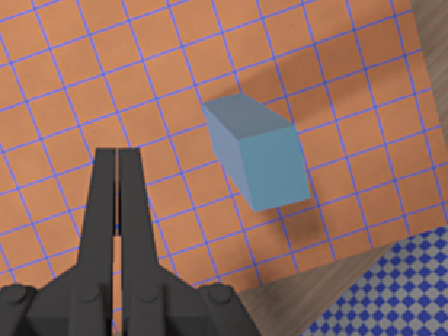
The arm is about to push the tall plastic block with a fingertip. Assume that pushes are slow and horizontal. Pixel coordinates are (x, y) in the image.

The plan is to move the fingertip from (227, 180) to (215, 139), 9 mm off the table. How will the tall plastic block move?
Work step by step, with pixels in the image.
In the image, it goes mostly up.
The center of mass is at (247, 142). Projected to the push's height, it's at (231, 126).
The push's line passes left of the center of mass.
Pushing up, left of the center of mass, turns it clockwise.
Answer: It slides, and turns clockwise by about 30° (seen from above).
